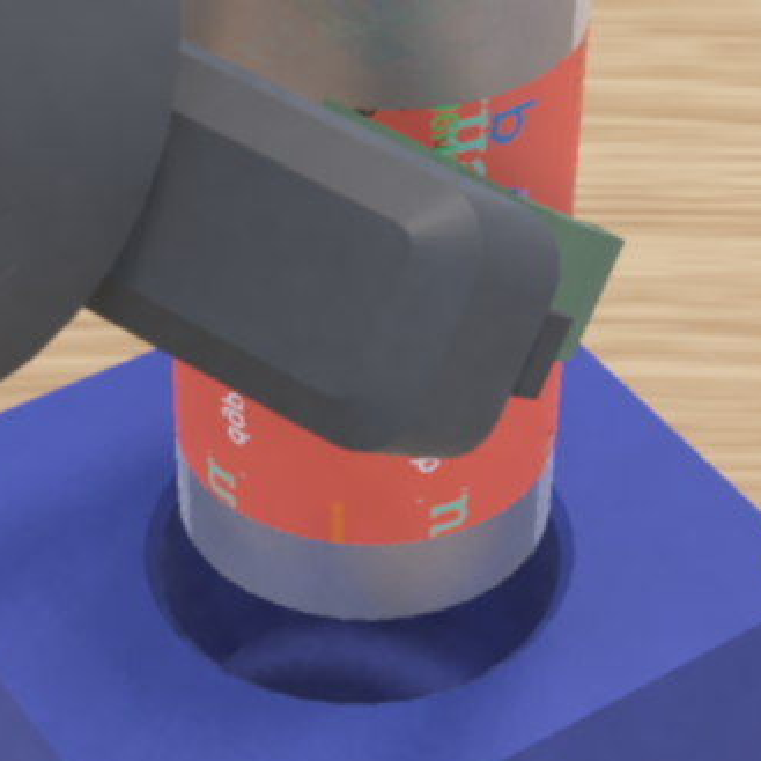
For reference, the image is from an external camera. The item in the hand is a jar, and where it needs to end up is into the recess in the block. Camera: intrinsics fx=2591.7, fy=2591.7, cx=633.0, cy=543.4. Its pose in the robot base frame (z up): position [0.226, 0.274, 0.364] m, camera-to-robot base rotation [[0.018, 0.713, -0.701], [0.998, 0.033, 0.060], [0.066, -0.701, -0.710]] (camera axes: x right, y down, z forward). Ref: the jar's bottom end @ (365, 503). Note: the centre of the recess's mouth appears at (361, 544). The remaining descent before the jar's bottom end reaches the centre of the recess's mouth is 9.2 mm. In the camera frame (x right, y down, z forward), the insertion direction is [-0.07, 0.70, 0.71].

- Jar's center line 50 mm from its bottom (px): (371, 224)
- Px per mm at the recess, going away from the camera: 4.7
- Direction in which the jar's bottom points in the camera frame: [-0.08, 0.75, 0.66]
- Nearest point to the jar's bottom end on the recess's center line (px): (360, 500)
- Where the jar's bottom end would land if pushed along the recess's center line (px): (365, 546)
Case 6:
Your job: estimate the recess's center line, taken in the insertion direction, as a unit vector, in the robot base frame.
[0.00, 0.00, -1.00]
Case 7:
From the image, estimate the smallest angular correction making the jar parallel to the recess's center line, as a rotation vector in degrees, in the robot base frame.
[1, 4, 0]
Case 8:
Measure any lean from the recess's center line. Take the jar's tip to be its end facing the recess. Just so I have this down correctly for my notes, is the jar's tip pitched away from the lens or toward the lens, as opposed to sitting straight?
Toward
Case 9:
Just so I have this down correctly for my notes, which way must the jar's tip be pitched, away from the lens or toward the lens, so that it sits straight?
Away
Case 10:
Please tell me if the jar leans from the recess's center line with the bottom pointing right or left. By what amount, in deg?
Left, 1°
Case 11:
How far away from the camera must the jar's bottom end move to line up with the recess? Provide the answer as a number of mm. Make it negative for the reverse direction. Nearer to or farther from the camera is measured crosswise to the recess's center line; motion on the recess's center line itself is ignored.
0.6
